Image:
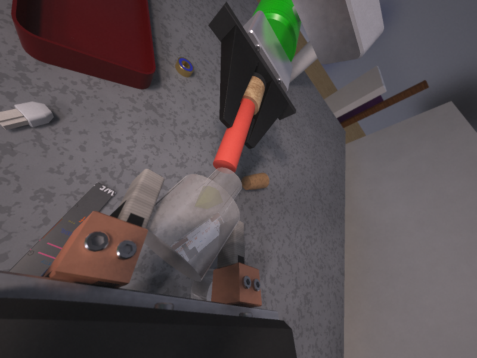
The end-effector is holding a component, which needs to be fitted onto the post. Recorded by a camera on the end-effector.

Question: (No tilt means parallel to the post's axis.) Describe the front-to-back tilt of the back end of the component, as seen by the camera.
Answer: Leaning toward the camera
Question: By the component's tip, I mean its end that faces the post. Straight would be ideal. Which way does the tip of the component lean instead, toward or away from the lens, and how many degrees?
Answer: Away from the lens, 12°
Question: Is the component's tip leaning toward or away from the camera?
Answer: It's leaning away from the camera.
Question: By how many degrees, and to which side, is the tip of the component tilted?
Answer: 18° to the right
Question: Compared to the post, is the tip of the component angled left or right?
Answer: Right.
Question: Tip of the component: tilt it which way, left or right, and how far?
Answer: 18° to the left
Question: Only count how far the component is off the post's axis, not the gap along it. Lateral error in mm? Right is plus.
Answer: 5.2 mm
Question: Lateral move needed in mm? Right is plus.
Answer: -5.2 mm
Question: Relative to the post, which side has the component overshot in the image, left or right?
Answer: Right
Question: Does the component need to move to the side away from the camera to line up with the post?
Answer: No
